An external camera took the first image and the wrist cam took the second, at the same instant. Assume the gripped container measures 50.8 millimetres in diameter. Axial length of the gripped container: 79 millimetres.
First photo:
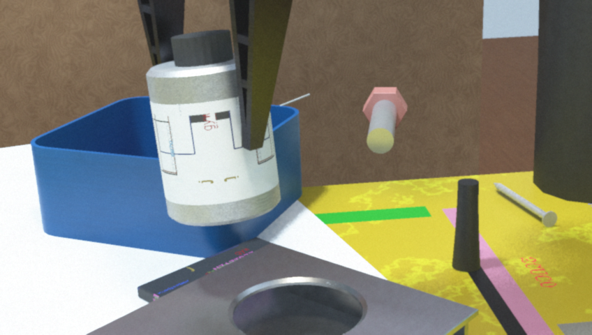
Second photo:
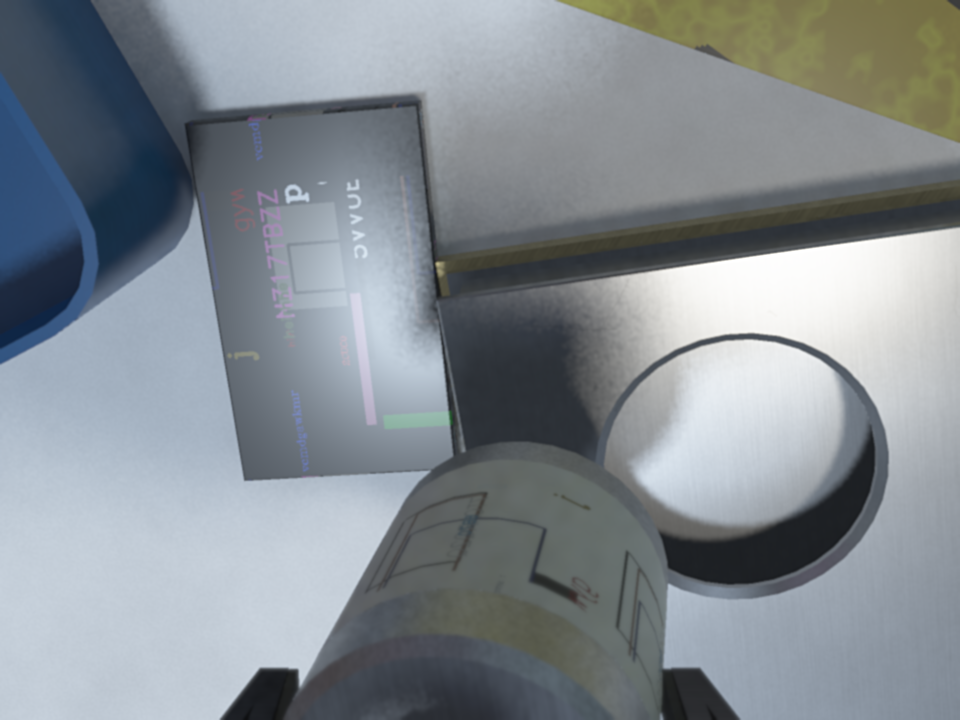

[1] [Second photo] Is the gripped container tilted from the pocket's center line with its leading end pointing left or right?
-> right

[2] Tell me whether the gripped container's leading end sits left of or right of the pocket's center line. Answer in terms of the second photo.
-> left

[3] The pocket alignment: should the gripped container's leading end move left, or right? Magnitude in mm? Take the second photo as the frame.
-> right, 43.2 mm
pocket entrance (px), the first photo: (297, 308)
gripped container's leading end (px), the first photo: (225, 208)
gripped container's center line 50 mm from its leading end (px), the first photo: (209, 99)
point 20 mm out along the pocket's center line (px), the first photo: (295, 265)
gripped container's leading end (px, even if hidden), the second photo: (527, 566)
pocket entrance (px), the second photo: (740, 471)
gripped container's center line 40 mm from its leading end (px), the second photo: (489, 694)
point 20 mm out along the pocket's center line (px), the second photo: (755, 513)
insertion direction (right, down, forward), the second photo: [0.07, -0.31, 0.95]
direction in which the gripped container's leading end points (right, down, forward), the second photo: [0.18, -0.32, 0.93]
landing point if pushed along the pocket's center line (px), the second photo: (532, 486)
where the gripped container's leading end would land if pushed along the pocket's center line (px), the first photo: (230, 279)

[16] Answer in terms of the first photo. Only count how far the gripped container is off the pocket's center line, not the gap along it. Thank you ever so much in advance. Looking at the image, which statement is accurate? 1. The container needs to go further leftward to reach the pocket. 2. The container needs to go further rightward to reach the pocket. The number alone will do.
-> 2

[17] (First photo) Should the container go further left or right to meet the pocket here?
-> right
